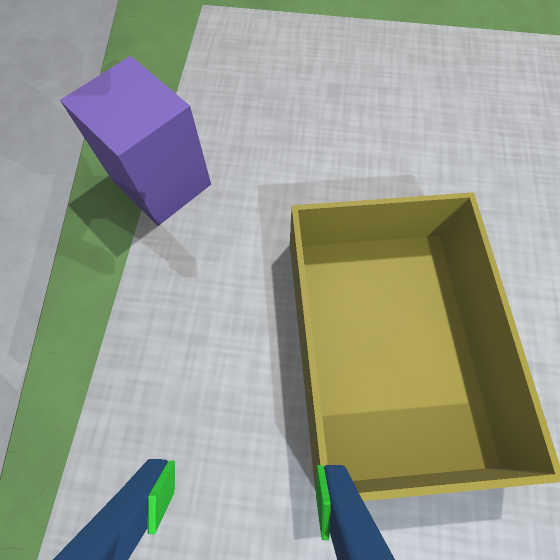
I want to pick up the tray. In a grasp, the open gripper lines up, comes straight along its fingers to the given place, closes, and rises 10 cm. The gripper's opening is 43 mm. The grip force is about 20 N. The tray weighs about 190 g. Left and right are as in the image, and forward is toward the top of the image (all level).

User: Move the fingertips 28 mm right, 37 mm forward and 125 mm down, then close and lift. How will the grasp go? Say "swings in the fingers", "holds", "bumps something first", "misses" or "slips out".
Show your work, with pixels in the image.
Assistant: Open fingertips: (274, 393) and (341, 395)
Their height above the table: 37 mm
Way in: clear.
The fingers overlap it by 26 mm from their tips.
Width at the pads: 5 mm
Once gripped, the pads press on it head-on.
Weight: about 190 g
Center of mass: (393, 339)
The pads can hold that.
Answer: holds
